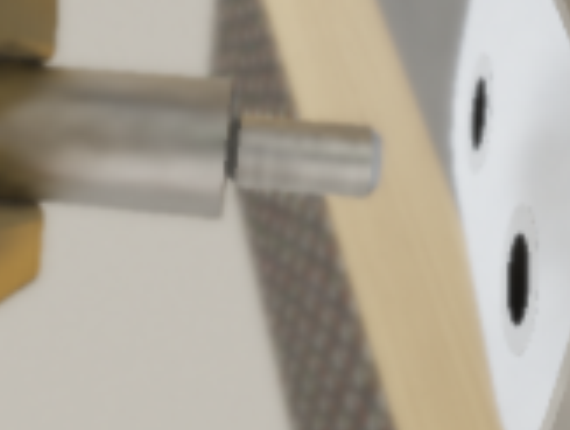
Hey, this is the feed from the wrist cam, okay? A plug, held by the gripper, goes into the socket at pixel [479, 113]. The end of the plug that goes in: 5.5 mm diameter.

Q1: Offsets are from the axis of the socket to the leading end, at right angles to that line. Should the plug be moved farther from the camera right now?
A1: Yes

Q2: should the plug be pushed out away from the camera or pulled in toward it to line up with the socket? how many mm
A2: pushed out away from the camera, 7 mm

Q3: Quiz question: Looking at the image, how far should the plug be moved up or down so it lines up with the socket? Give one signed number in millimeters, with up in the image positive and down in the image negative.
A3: +4 mm
